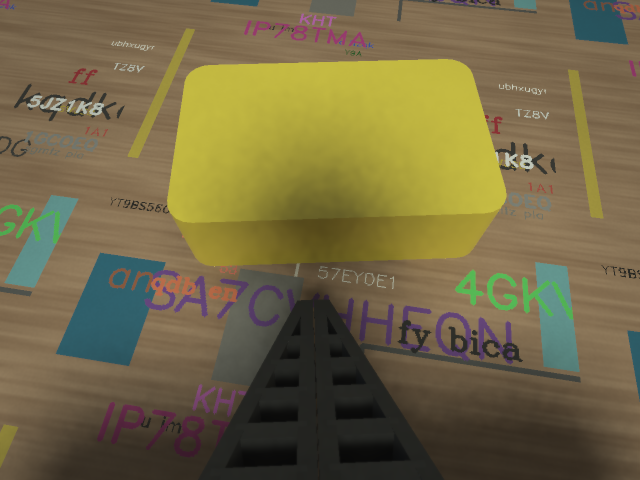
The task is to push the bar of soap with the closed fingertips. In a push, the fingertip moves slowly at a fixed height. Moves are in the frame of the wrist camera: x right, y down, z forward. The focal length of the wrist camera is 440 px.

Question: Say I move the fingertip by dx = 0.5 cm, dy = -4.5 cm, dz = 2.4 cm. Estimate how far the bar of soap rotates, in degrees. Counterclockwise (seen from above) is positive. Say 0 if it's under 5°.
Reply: 0
